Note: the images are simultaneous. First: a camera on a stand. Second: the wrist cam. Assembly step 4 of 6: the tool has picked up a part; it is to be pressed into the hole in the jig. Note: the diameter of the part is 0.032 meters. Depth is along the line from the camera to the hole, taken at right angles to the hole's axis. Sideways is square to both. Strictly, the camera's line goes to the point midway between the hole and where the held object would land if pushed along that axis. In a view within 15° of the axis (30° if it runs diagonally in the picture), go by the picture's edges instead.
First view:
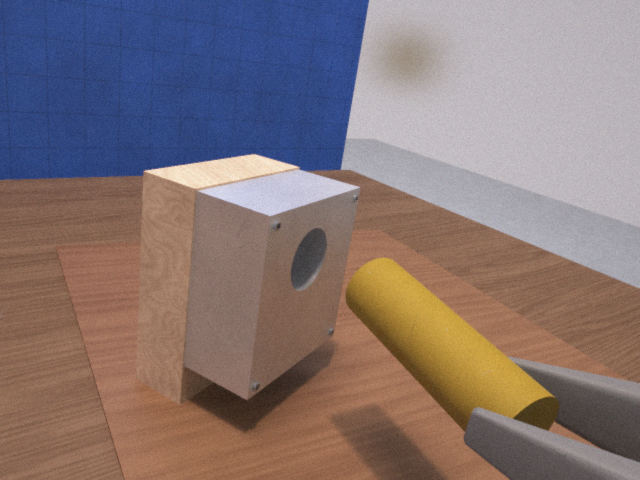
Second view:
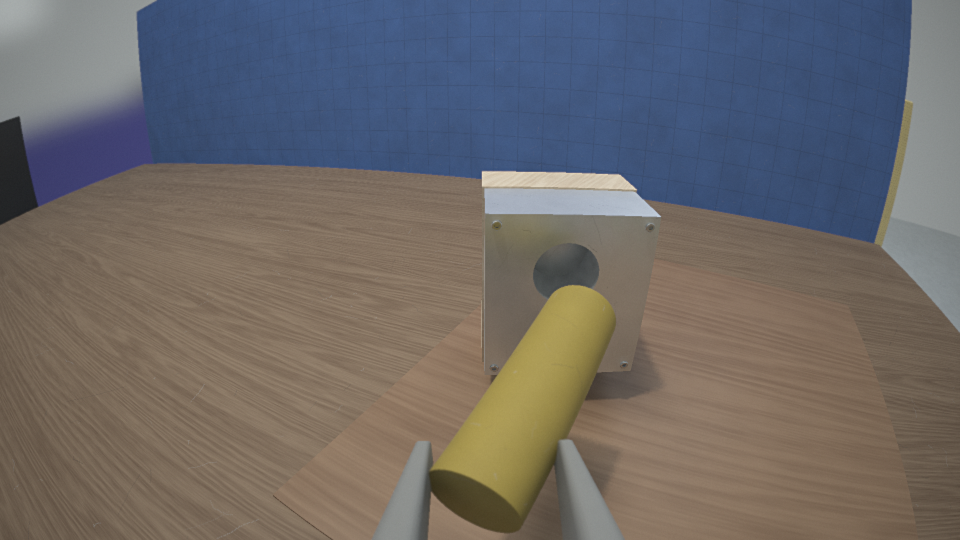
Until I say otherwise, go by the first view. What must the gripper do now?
Swing the part's back end 17° up in the image and 23° farther from the camera, pivoting on its tip. Shift the part 1 mm up in the image. Then guide it straight in.
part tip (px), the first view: (373, 286)
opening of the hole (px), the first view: (309, 259)
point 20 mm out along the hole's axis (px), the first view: (343, 272)
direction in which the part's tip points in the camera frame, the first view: [-0.48, -0.48, 0.74]
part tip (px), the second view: (580, 316)
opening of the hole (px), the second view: (566, 274)
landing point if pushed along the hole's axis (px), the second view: (566, 276)
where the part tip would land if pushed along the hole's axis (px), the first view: (309, 262)
